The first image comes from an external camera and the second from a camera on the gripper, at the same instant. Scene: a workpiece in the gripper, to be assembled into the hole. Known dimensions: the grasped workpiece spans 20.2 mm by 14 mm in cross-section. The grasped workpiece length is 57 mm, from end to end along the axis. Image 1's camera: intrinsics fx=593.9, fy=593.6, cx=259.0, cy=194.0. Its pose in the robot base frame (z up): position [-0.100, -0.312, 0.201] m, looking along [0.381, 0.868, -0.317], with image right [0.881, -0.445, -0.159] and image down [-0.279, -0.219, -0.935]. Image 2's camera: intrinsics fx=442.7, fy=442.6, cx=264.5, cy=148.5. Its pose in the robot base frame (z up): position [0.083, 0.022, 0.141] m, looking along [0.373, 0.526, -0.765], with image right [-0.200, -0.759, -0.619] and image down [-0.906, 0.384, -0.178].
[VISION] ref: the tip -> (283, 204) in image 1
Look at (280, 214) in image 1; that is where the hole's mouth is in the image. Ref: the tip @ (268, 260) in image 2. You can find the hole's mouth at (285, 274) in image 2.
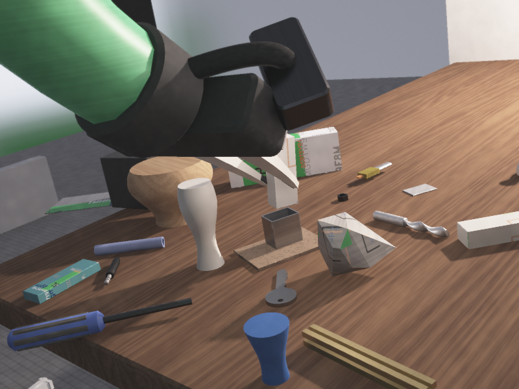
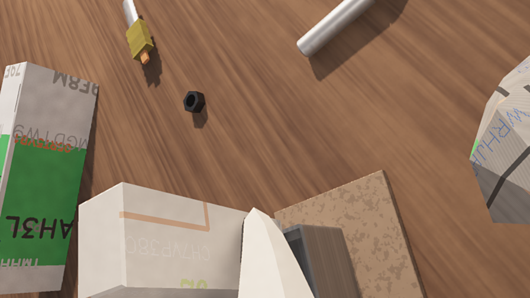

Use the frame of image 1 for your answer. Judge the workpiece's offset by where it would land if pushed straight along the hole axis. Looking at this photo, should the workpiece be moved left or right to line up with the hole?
It should be moved left.

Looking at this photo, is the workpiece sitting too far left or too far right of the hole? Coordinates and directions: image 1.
It's sitting too far right.

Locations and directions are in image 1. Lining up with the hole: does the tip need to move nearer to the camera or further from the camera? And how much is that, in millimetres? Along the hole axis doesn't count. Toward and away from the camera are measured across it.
1 mm nearer

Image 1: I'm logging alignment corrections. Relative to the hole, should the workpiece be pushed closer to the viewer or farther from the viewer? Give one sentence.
It should be pushed closer to the viewer.

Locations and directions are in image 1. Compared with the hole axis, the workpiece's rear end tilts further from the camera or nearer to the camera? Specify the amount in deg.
2° nearer

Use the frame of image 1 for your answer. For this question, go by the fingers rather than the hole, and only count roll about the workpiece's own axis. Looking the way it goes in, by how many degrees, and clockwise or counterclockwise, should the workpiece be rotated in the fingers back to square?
It should be rotated 28° counterclockwise back to square.

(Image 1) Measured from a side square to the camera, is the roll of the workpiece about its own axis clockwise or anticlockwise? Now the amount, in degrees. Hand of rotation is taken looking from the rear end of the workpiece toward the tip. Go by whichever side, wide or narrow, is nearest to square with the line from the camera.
29° anticlockwise

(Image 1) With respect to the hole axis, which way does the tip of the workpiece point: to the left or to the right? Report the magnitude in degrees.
5° left

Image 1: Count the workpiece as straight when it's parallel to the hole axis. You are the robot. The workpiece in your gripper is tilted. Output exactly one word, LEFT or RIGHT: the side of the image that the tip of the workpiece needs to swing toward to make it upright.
RIGHT
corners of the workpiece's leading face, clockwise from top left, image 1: (269, 204), (289, 199), (297, 203), (276, 209)
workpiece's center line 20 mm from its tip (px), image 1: (281, 181)
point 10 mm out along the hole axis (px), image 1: (278, 202)
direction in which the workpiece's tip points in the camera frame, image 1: [0.07, 0.93, 0.35]
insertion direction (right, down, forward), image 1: [0.16, 0.93, 0.32]
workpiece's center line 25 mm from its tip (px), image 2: (211, 254)
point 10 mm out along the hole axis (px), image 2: (264, 275)
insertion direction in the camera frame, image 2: [0.62, 0.18, 0.76]
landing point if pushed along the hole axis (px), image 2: (284, 260)
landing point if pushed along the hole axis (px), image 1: (284, 213)
